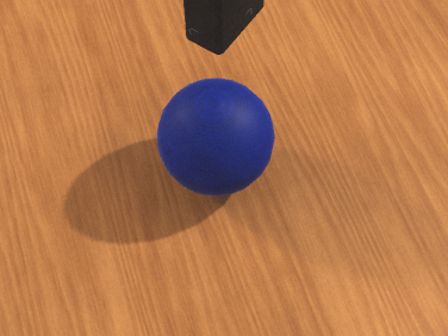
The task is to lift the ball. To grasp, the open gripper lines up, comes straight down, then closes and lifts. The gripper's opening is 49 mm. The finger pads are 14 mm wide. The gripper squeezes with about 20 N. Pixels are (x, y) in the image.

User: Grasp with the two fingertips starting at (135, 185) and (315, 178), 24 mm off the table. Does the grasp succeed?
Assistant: No
